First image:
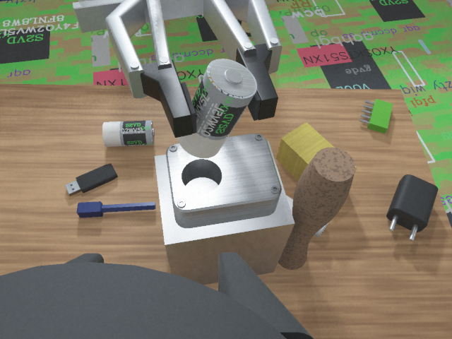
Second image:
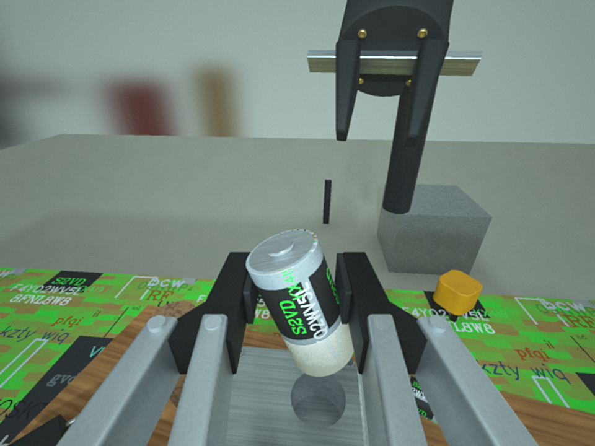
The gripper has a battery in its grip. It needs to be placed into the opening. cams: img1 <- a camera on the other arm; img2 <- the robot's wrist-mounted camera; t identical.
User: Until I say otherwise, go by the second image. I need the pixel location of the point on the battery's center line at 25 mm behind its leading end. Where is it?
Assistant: (304, 302)
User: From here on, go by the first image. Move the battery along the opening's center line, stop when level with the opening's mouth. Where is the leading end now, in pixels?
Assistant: (200, 175)
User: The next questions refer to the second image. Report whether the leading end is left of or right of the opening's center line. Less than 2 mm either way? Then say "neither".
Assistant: neither
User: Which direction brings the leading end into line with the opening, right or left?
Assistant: Left
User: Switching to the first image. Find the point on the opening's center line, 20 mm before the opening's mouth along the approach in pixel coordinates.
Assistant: (201, 158)
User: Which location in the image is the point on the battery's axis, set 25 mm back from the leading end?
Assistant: (214, 111)
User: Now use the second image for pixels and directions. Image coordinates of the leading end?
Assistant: (323, 347)
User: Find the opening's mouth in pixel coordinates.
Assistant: (318, 396)
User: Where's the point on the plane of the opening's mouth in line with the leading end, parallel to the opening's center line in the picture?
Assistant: (320, 397)
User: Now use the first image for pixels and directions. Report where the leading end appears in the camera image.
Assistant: (199, 140)
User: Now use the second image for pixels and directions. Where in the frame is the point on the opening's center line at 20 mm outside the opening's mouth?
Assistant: (319, 372)
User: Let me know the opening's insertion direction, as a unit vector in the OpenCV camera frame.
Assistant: [0.00, 0.87, 0.50]
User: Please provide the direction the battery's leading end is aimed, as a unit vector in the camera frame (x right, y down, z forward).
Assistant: [0.33, 0.85, 0.41]
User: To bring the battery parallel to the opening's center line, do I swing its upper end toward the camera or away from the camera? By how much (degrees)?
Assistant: 1 degree toward
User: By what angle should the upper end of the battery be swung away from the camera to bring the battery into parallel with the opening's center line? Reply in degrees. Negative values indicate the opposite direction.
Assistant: -1
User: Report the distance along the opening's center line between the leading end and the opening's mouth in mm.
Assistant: 37.8 mm
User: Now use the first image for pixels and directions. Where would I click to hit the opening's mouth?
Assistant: (201, 175)
